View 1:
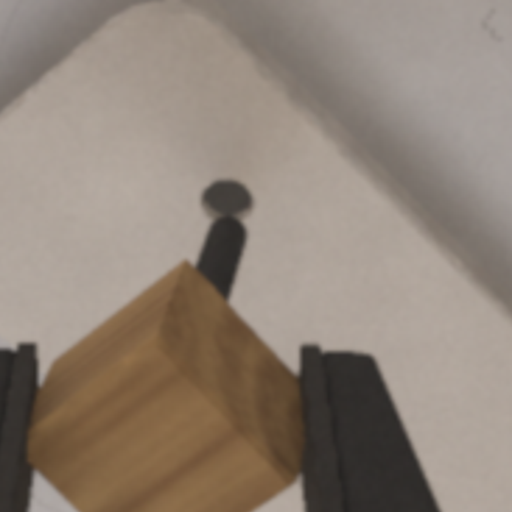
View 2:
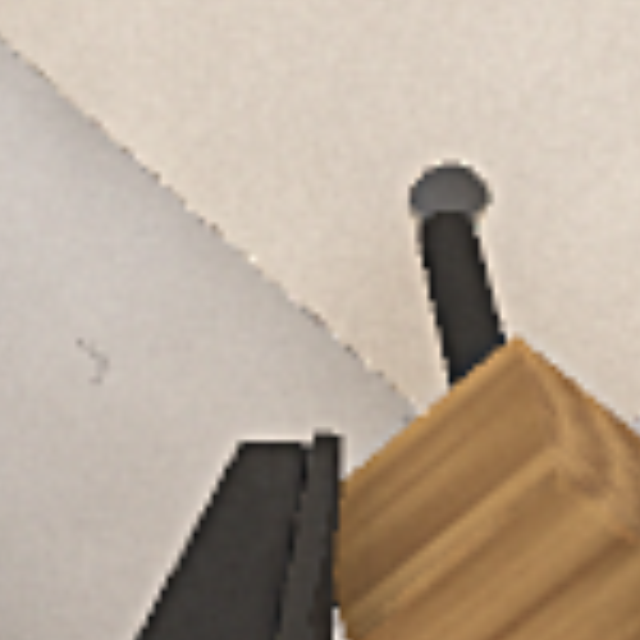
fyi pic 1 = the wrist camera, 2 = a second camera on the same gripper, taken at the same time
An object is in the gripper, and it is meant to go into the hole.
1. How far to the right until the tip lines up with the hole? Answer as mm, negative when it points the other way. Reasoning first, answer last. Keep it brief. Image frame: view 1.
Tip at [227, 234], hole at [227, 202]
Gap along the axis ≈ 5.9 mm
Pushed straight in, it lands at [232, 203]
Its miss has a component of 5.8 px to the right
Scale that way ≈ 9.26 px/mm
Offset = 5.8 / 9.26 = 0.6 mm
Final answer: -0.6
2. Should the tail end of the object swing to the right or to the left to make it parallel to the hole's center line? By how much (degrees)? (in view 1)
Right, 4 degrees
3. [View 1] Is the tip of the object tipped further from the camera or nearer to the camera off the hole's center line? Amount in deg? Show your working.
Tip at [227, 234]
30 mm back along its center line: [177, 387]
If it were straight, that would be at [196, 430]
The difference has a component of 36.4 px nearer to the camera
At about 9.23 px/mm, that's 36.4 / 9.23 = 3.9 mm
Its tail end leans asin(3.9 / 30) = 7° that way, so its tip points further from the camera
Final answer: Further, 7 degrees
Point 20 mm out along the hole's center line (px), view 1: [208, 315]
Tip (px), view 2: [447, 235]
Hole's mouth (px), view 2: [449, 201]
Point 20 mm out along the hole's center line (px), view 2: [472, 326]
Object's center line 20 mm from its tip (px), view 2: [488, 405]
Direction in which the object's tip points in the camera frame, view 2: [-0.21, -0.49, 0.85]
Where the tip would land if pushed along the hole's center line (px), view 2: [441, 200]
